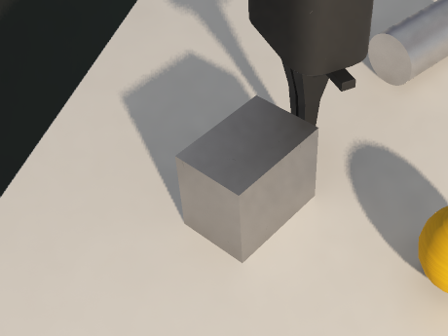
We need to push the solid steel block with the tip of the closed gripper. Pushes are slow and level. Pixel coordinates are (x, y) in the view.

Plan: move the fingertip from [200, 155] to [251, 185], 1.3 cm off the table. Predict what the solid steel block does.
It slides, and turns clockwise by about 25° (seen from above).
